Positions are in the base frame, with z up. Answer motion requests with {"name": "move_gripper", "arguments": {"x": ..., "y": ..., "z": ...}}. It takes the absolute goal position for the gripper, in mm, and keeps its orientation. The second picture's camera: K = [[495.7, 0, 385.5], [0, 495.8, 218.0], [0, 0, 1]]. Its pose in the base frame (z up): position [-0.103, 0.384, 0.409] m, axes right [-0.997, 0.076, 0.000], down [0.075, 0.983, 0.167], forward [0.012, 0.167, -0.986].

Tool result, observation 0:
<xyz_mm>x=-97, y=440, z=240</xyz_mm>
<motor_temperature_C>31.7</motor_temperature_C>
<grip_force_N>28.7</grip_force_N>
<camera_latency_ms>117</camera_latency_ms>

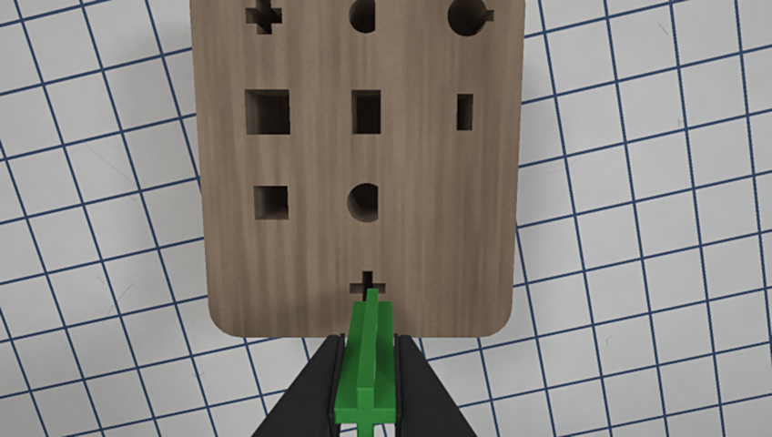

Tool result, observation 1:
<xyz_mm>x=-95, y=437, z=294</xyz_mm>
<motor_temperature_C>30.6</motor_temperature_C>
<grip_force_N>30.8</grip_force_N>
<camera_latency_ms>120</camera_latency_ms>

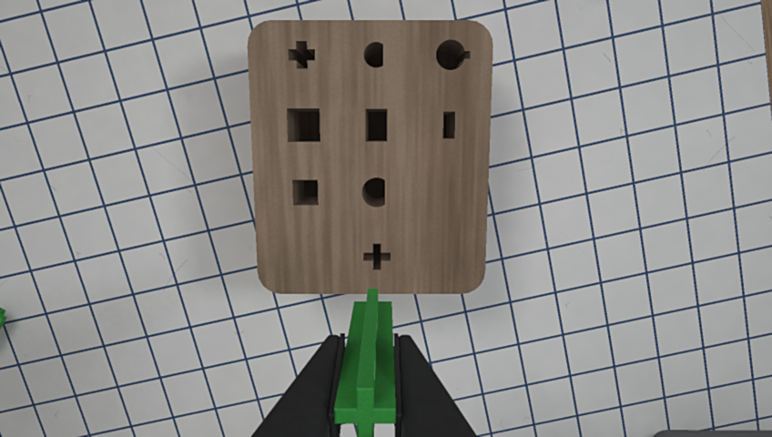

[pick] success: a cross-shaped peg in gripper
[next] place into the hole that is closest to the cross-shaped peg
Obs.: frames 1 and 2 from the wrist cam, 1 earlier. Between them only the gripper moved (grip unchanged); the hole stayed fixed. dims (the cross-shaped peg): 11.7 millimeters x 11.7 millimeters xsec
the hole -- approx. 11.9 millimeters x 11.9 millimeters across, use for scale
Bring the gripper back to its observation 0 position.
{"name": "move_gripper", "arguments": {"x": -97, "y": 440, "z": 240}}
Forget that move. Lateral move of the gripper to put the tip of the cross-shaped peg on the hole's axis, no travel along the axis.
{"name": "move_gripper", "arguments": {"x": -95, "y": 437, "z": 294}}
